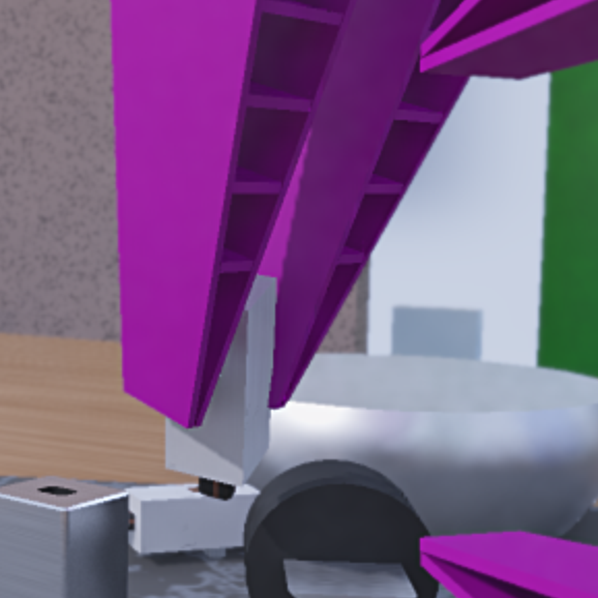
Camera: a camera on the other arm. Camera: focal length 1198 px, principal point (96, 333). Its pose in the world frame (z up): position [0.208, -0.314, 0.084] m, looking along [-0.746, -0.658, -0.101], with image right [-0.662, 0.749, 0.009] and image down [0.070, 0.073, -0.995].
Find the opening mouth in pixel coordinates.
(57, 490)
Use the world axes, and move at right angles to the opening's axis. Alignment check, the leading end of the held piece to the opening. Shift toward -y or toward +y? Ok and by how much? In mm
-y, 24 mm
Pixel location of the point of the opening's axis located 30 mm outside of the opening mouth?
(58, 317)
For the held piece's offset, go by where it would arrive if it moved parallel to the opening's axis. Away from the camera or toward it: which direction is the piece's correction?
Away from the camera.
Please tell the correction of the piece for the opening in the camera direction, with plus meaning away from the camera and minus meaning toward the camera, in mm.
+4 mm
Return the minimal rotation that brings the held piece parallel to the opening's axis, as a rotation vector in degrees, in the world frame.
[12, -17, 0]
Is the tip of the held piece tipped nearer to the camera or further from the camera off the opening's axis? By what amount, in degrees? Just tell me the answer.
further, 21°
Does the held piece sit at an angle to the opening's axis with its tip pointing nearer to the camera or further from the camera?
further
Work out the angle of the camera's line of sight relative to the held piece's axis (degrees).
55°
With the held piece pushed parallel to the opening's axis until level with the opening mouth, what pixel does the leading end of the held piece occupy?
(216, 499)
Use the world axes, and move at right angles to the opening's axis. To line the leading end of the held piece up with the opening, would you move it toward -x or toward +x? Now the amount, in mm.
+x, 14 mm
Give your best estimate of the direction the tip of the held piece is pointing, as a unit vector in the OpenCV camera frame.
[0.03, 0.89, 0.45]
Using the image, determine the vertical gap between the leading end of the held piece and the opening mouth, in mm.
1 mm
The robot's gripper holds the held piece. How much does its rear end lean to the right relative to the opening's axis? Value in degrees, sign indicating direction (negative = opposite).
-1
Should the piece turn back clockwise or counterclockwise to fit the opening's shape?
clockwise
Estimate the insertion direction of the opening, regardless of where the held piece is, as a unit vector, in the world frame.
[0.00, 0.00, -1.00]
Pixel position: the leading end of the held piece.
(217, 491)
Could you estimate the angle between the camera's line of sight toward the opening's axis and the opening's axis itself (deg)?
77°
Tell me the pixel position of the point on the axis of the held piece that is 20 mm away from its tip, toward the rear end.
(219, 388)
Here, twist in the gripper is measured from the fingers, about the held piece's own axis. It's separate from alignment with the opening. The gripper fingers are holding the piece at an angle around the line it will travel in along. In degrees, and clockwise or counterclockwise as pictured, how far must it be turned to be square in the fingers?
19 degrees, clockwise
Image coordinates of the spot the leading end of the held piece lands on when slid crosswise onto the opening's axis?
(57, 482)
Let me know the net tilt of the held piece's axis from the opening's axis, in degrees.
21°
